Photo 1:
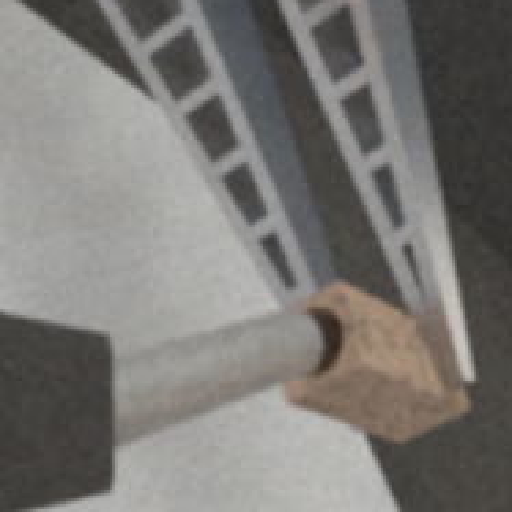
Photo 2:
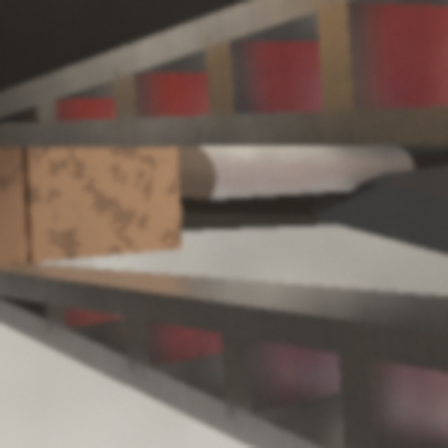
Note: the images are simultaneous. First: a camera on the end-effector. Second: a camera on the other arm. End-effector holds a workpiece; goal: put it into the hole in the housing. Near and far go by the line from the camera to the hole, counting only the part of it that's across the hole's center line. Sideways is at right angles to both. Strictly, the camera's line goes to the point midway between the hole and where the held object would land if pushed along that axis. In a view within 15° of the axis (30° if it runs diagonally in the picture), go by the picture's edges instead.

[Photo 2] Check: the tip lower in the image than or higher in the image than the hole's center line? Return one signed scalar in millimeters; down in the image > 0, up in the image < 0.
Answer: -1.9

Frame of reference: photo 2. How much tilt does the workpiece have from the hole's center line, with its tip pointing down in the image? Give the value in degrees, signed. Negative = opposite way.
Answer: -1

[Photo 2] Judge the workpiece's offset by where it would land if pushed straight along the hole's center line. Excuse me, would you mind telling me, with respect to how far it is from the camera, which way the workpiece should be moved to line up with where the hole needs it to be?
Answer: Nearer the camera

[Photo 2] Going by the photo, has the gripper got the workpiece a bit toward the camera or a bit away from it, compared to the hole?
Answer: A bit away from the camera, 3.4 mm.

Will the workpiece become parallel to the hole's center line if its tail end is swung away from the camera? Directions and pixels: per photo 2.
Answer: no

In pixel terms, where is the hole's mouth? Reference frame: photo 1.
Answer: [312, 341]

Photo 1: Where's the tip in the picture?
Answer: [291, 343]

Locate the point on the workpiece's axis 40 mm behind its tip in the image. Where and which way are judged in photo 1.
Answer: [140, 393]

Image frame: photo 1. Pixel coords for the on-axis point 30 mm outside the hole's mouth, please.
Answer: [191, 290]

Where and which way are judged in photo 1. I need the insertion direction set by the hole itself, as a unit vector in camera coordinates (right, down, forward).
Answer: [0.56, 0.18, 0.81]

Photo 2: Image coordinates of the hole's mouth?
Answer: [146, 192]

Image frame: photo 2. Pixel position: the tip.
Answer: [184, 177]

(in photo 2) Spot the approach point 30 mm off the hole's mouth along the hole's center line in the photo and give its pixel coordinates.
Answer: [307, 181]

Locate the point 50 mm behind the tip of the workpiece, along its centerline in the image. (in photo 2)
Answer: [320, 172]

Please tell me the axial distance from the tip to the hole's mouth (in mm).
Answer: 9.5 mm

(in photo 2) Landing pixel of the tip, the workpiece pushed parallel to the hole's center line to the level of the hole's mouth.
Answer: [131, 180]

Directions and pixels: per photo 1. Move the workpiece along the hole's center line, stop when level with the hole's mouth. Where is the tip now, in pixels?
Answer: [326, 357]

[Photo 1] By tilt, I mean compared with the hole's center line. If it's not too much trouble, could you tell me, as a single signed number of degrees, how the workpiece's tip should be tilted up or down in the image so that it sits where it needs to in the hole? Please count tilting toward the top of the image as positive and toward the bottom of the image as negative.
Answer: -18°

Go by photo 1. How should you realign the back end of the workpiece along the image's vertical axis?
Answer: Tilt it up
